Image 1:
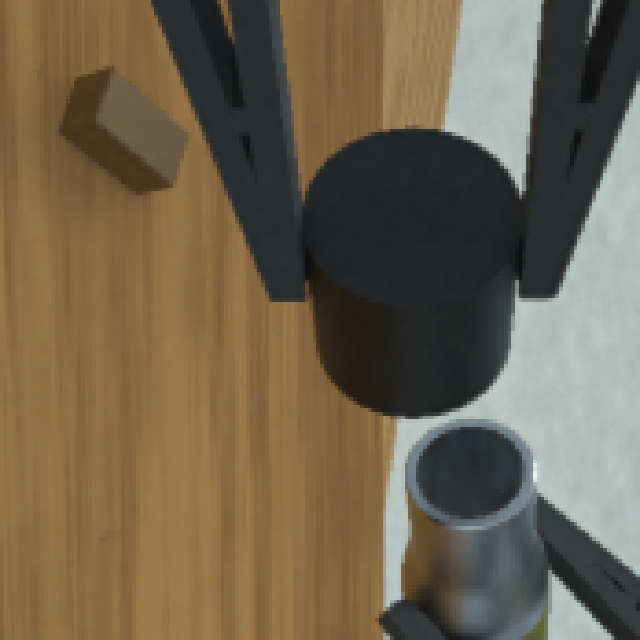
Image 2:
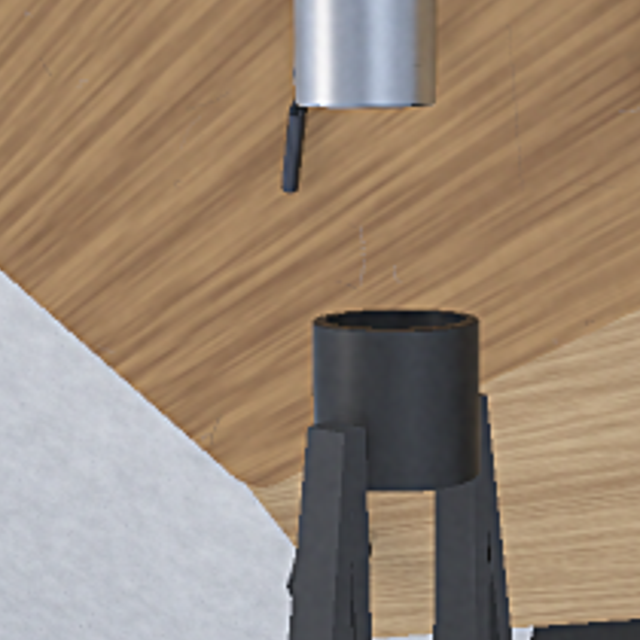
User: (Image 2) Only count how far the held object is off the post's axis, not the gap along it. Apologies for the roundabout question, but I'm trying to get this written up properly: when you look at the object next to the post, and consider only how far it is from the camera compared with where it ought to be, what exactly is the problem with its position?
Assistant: It's too far from the camera
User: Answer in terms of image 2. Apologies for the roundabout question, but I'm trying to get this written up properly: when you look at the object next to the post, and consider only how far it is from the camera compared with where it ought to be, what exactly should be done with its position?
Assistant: Move it closer to the camera
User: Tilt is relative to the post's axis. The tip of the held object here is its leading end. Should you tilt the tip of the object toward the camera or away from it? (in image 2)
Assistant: toward
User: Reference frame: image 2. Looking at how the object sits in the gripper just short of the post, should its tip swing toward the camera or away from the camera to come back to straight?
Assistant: Its tip should swing 5.2° toward the camera.
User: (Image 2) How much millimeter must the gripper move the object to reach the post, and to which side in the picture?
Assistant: 4 mm to the left
